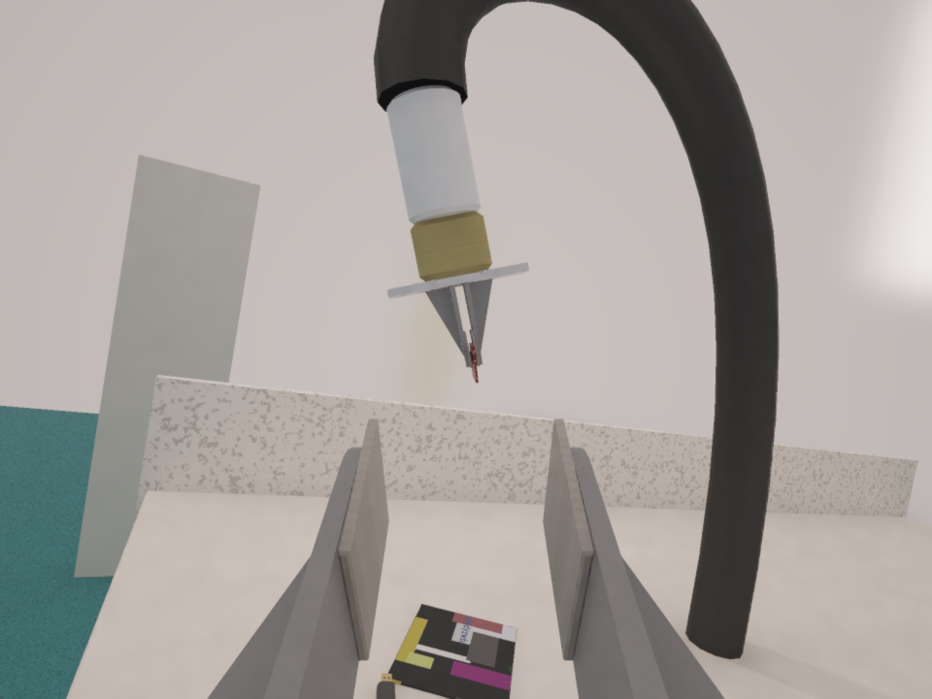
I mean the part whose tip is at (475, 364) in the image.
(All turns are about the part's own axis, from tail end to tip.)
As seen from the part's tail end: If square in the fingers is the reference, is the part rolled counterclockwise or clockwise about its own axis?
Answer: Counterclockwise
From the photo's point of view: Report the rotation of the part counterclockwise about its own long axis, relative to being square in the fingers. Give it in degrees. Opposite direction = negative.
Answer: -5
